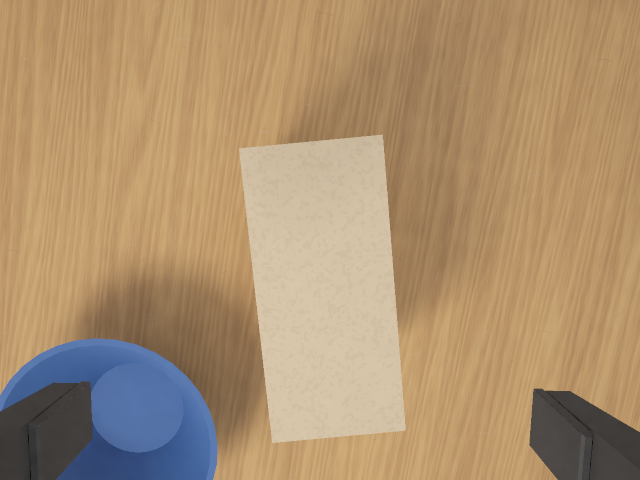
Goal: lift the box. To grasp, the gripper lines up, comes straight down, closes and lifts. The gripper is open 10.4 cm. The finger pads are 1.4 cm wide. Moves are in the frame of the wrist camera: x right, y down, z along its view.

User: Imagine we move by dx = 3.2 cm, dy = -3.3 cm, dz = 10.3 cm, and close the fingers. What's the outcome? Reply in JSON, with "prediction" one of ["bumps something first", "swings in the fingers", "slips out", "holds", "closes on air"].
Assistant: {"prediction": "bumps something first"}

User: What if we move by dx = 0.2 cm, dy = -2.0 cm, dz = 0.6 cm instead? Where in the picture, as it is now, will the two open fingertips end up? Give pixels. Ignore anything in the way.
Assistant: (111, 321) and (527, 328)

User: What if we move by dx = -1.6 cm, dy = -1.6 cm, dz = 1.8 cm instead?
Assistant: (68, 327) and (444, 334)
